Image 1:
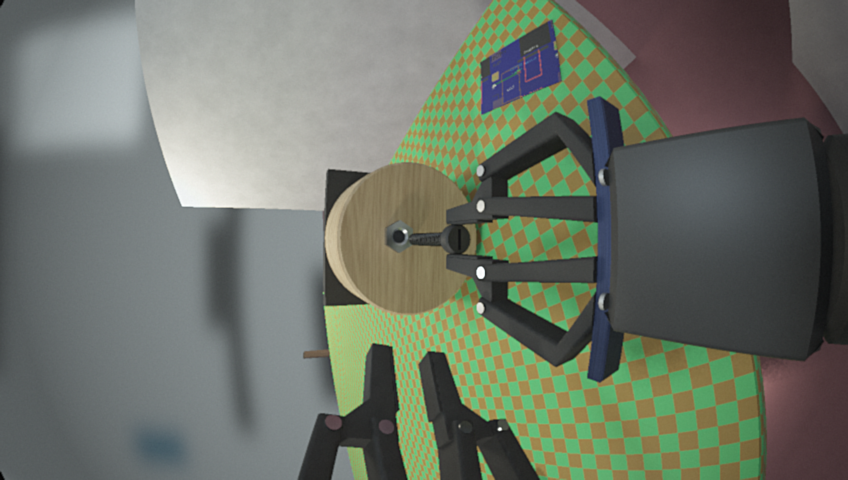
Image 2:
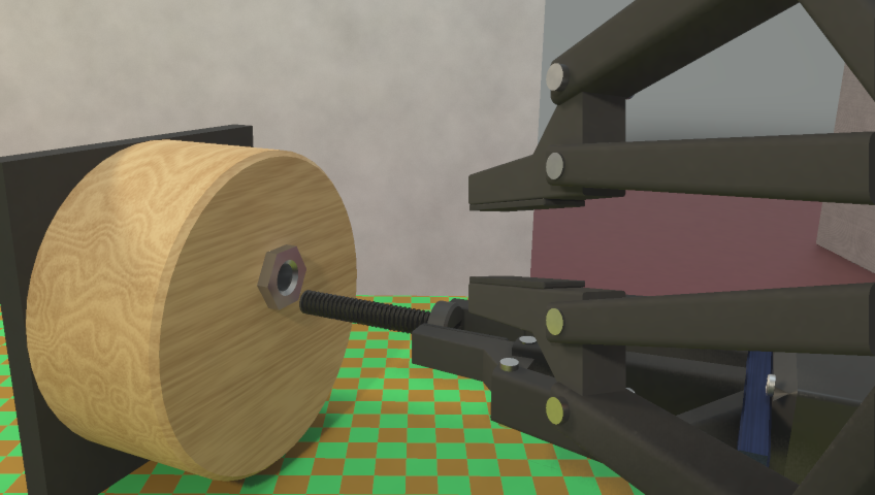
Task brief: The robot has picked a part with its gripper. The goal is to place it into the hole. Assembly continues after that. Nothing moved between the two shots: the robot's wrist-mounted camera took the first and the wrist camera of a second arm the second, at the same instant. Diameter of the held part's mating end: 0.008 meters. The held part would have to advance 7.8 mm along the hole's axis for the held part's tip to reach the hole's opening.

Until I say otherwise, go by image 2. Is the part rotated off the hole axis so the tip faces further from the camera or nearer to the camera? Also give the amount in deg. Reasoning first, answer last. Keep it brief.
Tip at (305, 301)
30 mm back along its center line: (388, 316)
If it were straight, that would be at (388, 316)
The difference has a component of 0.0 px nearer to the camera
At about 1.42 px/mm, that's 0.0 / 1.42 = 0.0 mm
Its tail end leans asin(0.0 / 30) = 0° that way
Answer: 0°
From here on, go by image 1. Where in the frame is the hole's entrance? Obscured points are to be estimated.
(399, 236)
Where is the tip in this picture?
(413, 239)
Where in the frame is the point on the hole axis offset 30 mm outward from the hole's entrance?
(420, 236)
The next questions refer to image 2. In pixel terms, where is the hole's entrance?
(287, 277)
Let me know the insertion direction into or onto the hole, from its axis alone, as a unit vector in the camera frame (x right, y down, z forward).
[-0.91, -0.12, 0.39]
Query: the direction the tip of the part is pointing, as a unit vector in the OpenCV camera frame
[-0.91, -0.12, 0.39]
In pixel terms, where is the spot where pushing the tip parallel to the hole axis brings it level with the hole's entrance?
(285, 297)
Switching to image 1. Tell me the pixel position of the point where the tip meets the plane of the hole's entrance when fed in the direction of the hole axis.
(408, 239)
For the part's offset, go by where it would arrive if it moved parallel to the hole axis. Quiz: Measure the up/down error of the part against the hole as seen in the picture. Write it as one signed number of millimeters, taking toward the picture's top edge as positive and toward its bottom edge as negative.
-2.0 mm
